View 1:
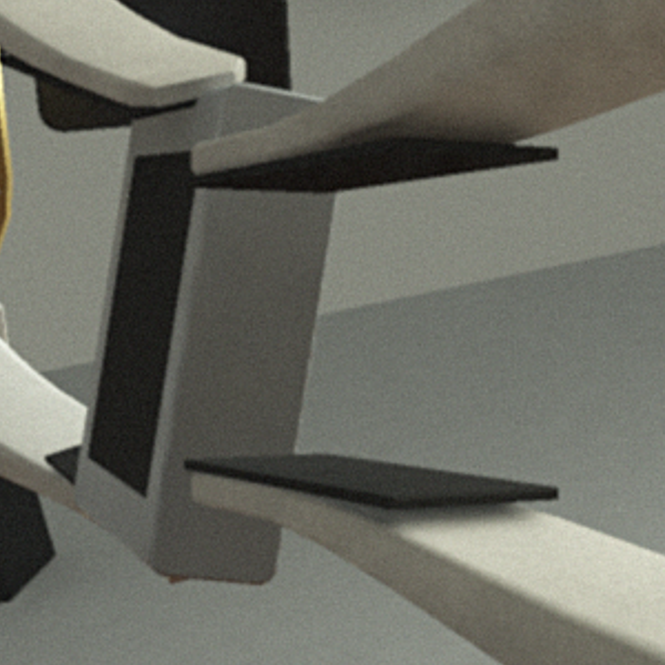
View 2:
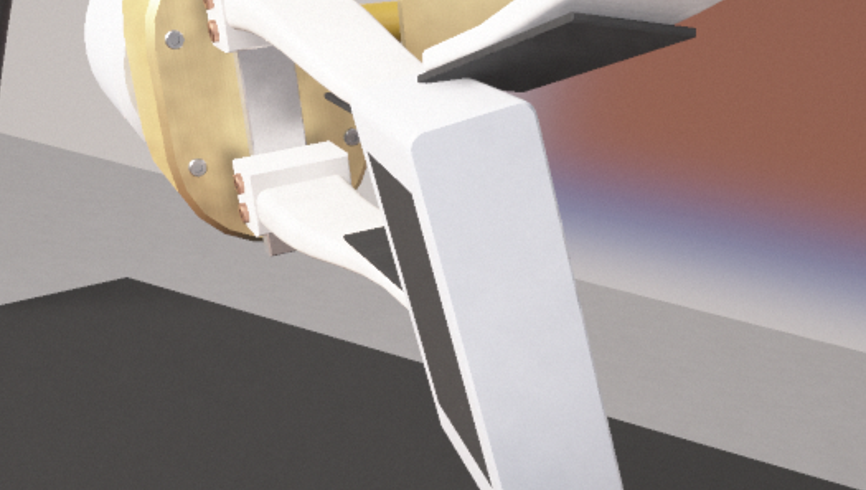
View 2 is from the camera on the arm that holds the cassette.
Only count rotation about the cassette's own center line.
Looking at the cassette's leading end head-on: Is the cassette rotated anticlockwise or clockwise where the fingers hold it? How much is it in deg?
18.9 degrees clockwise
